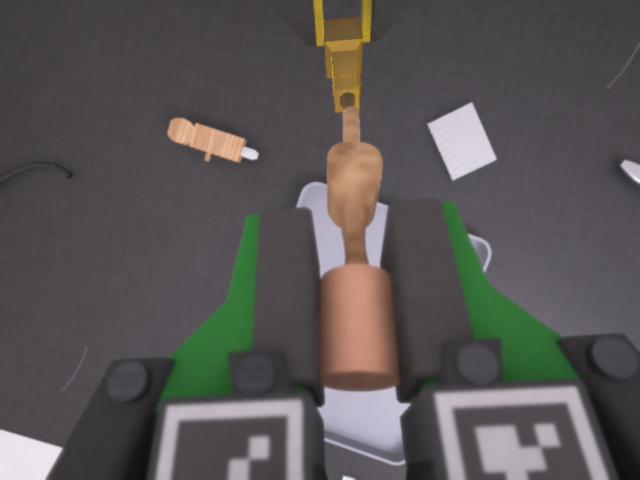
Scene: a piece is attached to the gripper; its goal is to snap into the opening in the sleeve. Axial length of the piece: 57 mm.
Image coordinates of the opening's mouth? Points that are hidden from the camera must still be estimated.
[347, 100]
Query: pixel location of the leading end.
[350, 115]
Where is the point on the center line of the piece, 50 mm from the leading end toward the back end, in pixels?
[357, 333]
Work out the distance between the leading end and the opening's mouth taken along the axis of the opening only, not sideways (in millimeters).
9 mm
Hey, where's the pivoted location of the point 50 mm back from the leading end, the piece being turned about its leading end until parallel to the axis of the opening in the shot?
[372, 345]
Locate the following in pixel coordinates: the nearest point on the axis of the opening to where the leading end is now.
[350, 129]
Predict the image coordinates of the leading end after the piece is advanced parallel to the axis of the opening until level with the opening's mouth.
[348, 86]
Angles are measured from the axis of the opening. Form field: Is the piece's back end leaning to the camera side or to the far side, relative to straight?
The back end leans 9° to the camera side.
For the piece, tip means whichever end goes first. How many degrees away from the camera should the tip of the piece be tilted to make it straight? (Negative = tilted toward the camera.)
-9°
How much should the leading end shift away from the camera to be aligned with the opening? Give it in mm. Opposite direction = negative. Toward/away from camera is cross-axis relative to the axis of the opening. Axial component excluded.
4
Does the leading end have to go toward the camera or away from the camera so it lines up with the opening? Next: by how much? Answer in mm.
away, 4 mm
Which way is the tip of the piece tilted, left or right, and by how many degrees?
Right, 2 degrees
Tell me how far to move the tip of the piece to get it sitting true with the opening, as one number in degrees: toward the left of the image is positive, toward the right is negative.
2°
